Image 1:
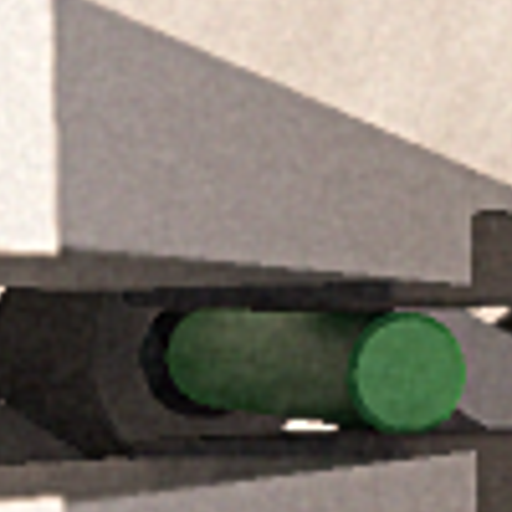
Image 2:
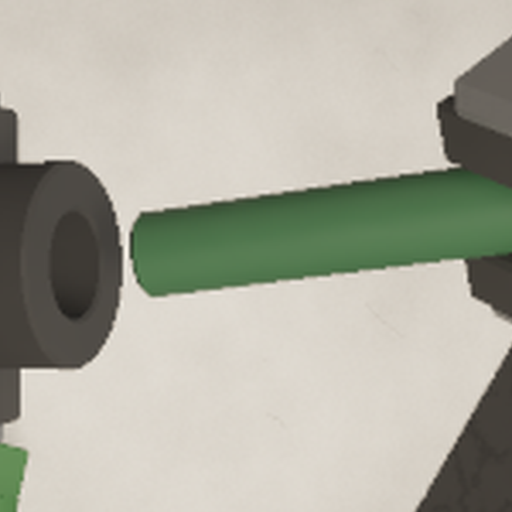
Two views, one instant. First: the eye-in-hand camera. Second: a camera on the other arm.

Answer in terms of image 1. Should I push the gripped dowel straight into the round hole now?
No. Tilt the gripped dowel's tail end 9° farther from the camera, pivoting on its tip. Move the gripped dowel 1.4 mm farther from the camera. Then slide it straight in.
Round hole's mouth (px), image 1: (201, 357)
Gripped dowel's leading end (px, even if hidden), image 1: (215, 356)
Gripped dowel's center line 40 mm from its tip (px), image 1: (391, 372)
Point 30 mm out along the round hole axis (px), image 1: (385, 351)
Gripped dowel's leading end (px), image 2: (143, 255)
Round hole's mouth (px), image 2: (77, 265)
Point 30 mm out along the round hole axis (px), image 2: (417, 262)
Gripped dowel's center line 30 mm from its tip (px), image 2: (499, 207)
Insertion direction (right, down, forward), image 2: [-0.90, 0.00, 0.44]
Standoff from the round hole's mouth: 5.7 mm
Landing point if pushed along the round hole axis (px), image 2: (84, 256)
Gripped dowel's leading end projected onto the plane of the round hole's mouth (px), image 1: (184, 357)

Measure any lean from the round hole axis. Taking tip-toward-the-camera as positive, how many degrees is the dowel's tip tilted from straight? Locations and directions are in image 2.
6 degrees
